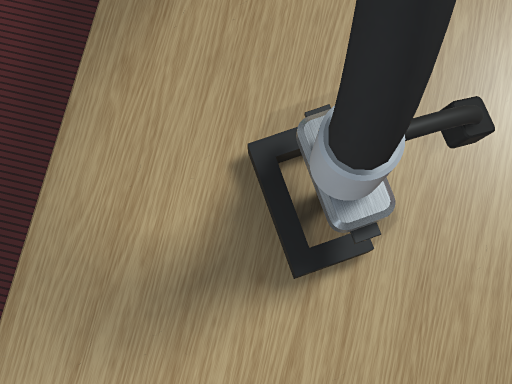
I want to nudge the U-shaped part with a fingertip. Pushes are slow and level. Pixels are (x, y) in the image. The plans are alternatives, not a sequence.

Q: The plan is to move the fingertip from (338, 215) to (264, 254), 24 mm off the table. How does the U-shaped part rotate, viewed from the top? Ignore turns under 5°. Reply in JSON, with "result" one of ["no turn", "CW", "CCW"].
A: {"result": "CW"}

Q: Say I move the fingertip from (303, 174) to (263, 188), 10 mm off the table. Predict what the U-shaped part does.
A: It slides, and turns counterclockwise by about 15° (seen from above).

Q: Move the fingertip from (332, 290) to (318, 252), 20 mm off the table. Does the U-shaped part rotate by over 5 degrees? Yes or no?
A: No

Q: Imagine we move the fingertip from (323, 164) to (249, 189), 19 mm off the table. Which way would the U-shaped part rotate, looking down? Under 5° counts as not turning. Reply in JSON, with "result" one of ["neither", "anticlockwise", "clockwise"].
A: {"result": "anticlockwise"}

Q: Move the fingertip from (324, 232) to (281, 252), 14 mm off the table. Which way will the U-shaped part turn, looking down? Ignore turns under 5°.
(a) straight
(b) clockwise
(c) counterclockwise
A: b

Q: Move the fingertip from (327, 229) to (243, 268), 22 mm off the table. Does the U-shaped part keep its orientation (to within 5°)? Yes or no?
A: No

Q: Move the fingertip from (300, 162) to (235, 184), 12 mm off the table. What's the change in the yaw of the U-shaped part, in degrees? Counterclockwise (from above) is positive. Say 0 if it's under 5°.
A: 30

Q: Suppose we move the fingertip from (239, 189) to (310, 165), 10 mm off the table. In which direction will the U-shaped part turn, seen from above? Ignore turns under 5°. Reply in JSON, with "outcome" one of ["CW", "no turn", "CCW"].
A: {"outcome": "CW"}

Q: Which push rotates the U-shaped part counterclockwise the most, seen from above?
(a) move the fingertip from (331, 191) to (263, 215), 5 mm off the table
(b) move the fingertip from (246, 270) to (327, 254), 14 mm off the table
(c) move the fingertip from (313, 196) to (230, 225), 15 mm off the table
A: (b)
